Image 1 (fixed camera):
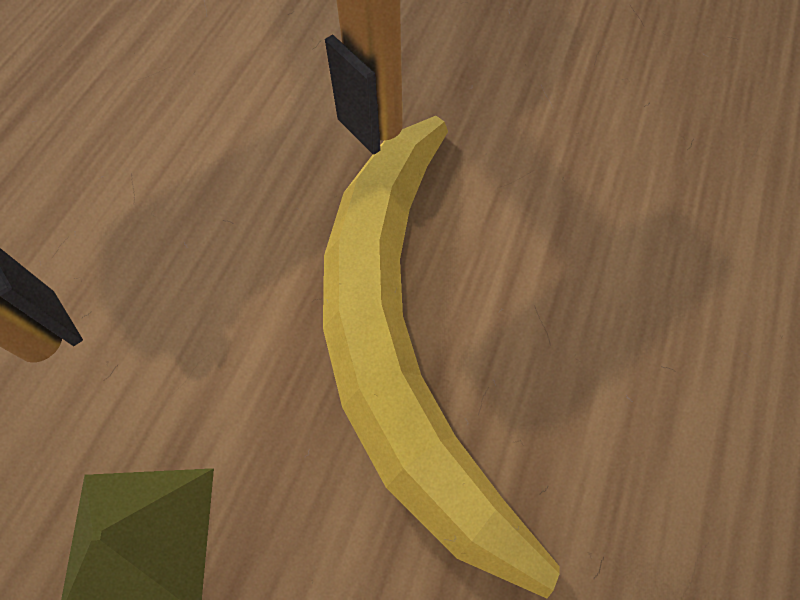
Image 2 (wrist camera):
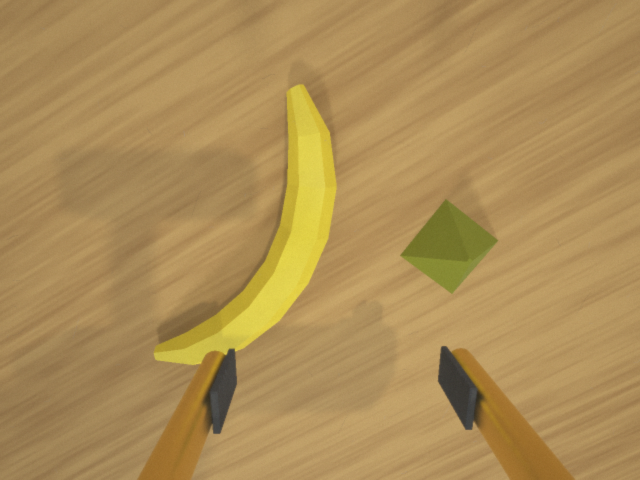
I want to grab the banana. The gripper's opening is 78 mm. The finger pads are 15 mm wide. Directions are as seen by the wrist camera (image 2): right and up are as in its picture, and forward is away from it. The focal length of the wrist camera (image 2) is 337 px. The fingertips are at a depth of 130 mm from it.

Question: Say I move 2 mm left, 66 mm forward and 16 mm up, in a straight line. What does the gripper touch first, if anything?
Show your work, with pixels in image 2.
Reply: Path of the gripper's tip: (338, 364) to (329, 295)
Height above the table: 84 mm to 16 mm
After 61 mm, a finger hits the banana at (258, 293).
Answer: The banana

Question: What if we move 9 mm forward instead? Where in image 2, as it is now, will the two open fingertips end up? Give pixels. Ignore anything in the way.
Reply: (241, 357) and (431, 355)

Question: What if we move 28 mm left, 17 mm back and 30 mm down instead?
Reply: (140, 474) and (374, 470)

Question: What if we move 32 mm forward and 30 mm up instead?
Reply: (253, 277) and (415, 276)

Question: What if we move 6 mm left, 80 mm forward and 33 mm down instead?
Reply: (258, 370) and (384, 368)

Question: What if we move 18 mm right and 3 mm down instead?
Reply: (283, 374) and (485, 372)

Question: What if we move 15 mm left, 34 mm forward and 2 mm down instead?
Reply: (223, 343) and (383, 341)

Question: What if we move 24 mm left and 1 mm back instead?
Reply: (172, 367) and (377, 364)
